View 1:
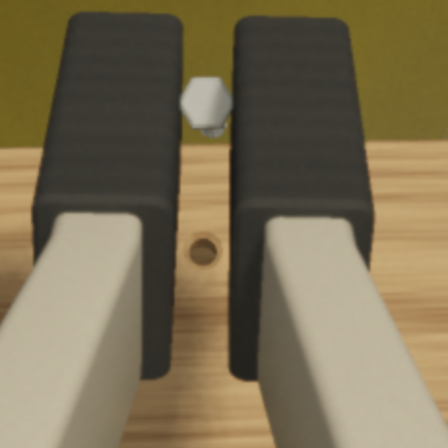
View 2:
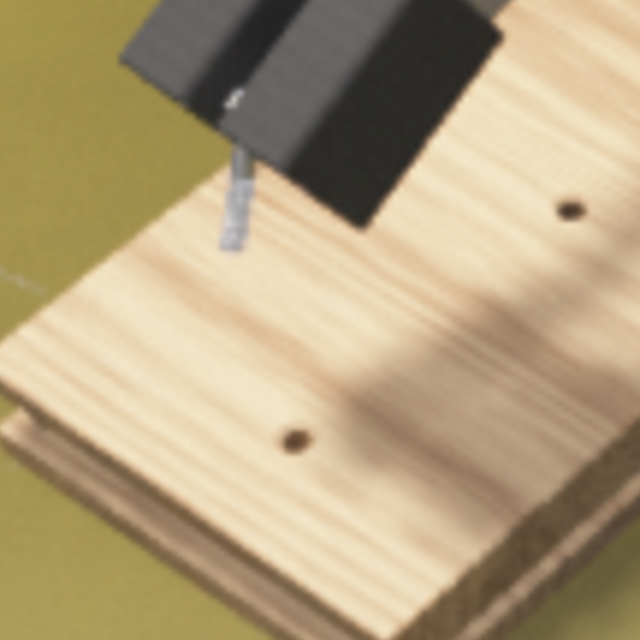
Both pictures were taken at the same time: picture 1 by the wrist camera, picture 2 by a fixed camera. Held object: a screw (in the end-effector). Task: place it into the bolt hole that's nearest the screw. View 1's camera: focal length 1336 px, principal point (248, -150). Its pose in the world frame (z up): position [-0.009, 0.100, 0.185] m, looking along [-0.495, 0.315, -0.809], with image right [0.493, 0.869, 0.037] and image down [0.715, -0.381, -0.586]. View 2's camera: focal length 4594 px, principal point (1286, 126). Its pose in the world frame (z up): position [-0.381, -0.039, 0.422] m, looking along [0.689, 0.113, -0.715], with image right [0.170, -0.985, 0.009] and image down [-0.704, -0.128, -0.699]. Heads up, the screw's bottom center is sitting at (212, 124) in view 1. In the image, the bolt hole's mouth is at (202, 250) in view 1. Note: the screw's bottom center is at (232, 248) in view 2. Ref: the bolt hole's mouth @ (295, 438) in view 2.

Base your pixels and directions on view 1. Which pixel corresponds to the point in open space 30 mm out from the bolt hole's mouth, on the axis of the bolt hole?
(205, 156)
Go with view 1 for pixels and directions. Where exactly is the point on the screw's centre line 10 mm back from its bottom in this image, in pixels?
(209, 113)
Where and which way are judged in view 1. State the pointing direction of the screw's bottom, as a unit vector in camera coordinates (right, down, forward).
[0.01, 0.30, 0.95]
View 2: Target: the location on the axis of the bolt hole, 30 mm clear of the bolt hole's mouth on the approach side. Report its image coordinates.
(256, 260)
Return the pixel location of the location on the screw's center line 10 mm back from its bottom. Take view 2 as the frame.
(243, 173)
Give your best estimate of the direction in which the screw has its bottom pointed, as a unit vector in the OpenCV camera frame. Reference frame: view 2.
[-0.24, 0.82, 0.53]
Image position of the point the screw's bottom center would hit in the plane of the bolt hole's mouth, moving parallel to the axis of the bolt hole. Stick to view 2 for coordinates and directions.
(277, 446)
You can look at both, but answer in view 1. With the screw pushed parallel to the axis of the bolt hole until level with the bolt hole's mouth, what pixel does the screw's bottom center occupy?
(208, 233)
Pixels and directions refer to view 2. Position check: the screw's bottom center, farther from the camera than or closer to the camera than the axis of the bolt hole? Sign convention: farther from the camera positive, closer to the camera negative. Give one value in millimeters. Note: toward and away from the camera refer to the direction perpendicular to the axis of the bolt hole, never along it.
-1
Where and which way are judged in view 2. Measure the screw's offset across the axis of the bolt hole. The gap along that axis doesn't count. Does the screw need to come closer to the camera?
No.
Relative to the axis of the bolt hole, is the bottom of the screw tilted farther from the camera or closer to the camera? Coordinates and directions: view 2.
closer
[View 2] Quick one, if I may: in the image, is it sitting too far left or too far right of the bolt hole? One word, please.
left
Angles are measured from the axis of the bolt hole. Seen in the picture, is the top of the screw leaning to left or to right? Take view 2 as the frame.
right
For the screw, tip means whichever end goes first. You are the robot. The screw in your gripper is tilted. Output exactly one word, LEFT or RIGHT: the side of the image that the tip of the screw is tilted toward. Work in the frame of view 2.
LEFT
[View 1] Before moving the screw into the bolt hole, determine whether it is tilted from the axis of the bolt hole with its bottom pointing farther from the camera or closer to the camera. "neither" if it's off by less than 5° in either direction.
farther
